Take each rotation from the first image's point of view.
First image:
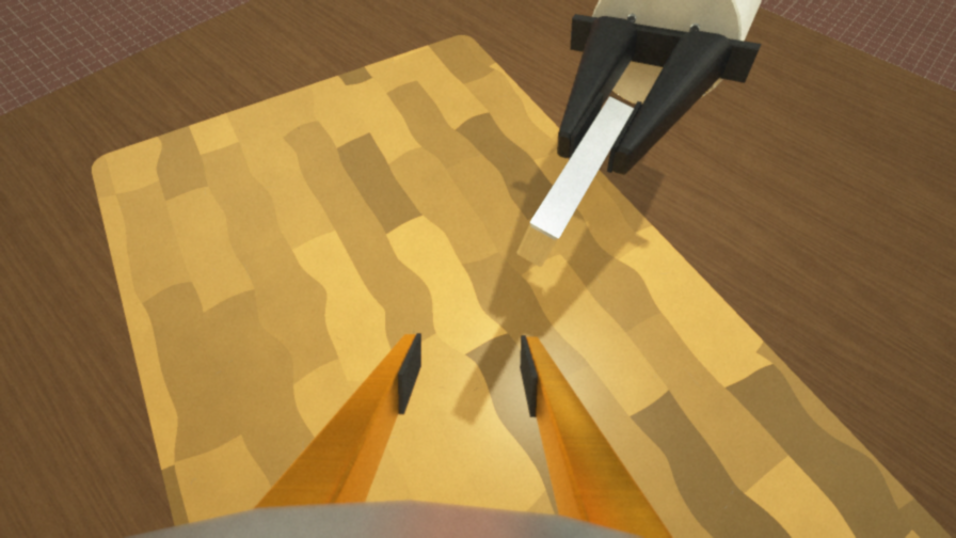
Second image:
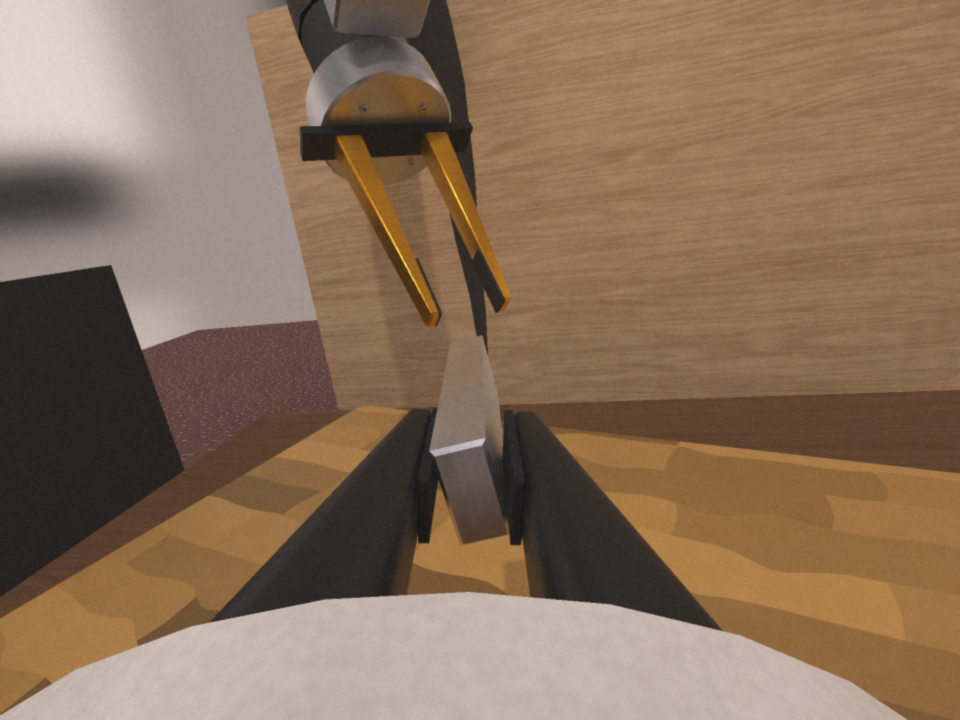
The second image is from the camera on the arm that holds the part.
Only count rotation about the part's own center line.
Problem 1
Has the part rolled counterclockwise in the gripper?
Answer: no
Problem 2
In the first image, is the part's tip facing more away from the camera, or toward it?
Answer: toward
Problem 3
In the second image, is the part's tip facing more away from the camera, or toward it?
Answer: away
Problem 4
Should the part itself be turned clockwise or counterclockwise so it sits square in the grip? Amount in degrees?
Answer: counterclockwise, 16 degrees
